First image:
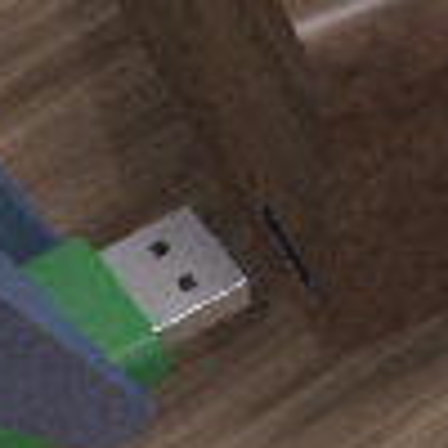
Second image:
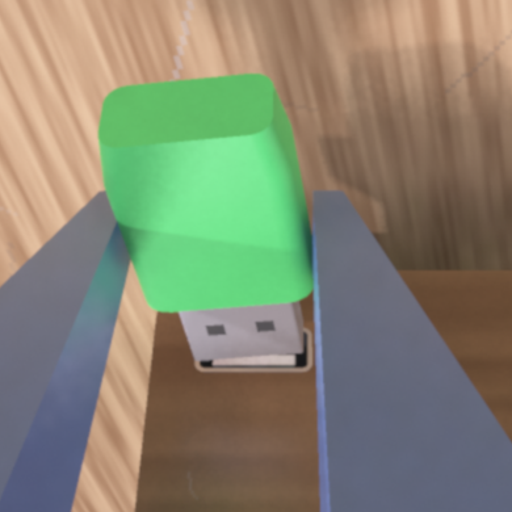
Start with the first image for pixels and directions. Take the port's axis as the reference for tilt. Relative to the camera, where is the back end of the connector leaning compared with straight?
Toward the camera

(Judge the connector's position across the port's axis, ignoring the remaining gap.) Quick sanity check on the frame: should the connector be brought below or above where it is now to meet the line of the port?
Below

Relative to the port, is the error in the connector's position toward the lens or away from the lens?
Toward the lens

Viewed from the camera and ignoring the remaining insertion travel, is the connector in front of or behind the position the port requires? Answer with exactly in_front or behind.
in_front

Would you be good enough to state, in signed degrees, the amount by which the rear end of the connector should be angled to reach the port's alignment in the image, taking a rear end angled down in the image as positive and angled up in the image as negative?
-5°

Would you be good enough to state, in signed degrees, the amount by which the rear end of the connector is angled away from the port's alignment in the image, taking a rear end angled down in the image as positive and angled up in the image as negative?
+5°
